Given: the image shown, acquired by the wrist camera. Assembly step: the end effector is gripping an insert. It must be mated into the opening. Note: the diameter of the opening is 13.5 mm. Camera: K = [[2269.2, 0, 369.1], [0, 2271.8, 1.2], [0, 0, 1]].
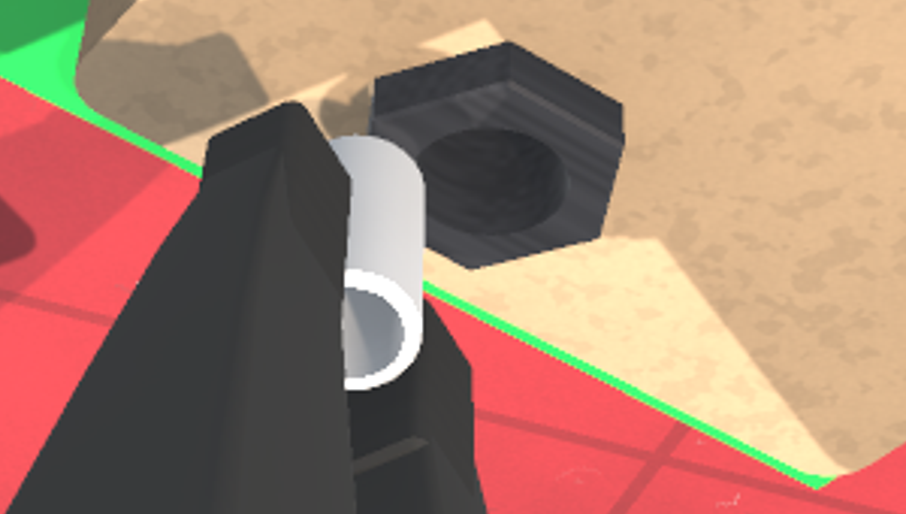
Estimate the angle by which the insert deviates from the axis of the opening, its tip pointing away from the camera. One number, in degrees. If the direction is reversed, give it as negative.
16

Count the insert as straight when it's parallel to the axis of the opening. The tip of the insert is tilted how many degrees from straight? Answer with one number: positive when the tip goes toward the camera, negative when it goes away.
-16°

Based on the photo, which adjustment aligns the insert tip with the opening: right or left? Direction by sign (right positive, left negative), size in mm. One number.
10.8

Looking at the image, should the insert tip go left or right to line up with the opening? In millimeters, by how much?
right, 10.8 mm

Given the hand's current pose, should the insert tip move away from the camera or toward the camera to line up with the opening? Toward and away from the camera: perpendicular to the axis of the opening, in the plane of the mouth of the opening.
away

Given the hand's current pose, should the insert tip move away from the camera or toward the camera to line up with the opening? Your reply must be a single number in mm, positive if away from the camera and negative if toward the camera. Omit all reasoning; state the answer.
3.5

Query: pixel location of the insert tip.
(358, 192)

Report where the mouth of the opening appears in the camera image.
(488, 182)

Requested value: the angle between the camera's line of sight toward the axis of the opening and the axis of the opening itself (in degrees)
48 degrees

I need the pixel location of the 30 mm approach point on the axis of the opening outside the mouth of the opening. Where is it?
(484, 482)

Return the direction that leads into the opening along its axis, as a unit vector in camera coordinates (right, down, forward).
[0.05, -0.69, 0.72]

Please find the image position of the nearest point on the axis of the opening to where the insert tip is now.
(488, 226)

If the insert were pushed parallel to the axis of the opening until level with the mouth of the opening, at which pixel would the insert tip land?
(361, 149)
